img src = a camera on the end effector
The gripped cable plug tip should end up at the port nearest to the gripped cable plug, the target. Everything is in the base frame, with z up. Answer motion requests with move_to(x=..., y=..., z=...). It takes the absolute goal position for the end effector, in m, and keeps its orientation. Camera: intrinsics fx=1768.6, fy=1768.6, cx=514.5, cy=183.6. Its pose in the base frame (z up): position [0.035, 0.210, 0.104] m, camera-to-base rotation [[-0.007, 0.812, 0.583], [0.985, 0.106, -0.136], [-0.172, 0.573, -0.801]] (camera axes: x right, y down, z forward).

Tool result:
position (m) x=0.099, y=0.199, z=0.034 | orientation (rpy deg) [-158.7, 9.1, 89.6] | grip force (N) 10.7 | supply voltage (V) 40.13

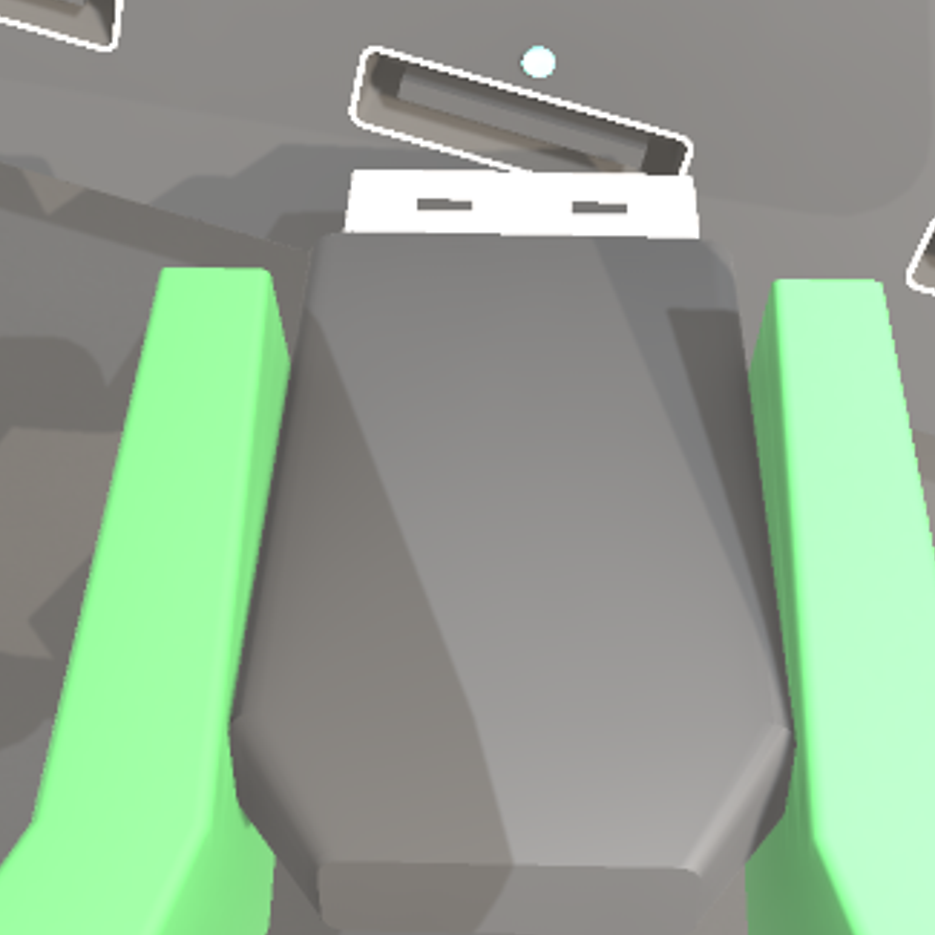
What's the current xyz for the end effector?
x=0.099, y=0.199, z=0.034
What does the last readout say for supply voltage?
40.13 V
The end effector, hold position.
move_to(x=0.099, y=0.199, z=0.034)
